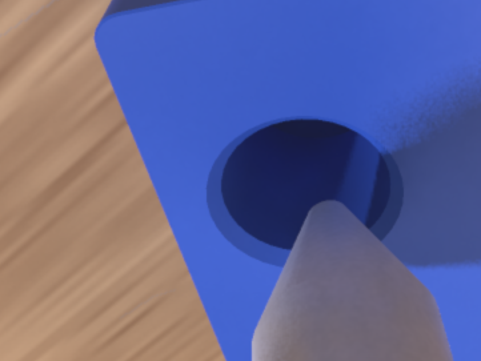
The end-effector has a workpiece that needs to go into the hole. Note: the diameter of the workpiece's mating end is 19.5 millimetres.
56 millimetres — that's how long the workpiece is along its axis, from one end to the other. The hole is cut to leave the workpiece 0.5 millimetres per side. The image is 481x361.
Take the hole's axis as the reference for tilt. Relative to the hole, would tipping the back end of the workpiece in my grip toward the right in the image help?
No

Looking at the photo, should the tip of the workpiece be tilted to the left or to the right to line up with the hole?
To the right.

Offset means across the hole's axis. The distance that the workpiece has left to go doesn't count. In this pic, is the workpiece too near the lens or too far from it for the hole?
Too far

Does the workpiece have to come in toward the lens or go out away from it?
in

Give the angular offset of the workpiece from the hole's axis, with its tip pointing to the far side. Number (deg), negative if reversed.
-1
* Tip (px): [327, 215]
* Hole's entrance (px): [306, 196]
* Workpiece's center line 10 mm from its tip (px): [338, 279]
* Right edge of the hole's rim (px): [390, 199]
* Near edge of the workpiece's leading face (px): [328, 200]

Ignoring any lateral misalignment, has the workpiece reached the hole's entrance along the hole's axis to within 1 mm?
Yes
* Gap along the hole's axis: 0.5 mm
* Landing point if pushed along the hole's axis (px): [327, 212]
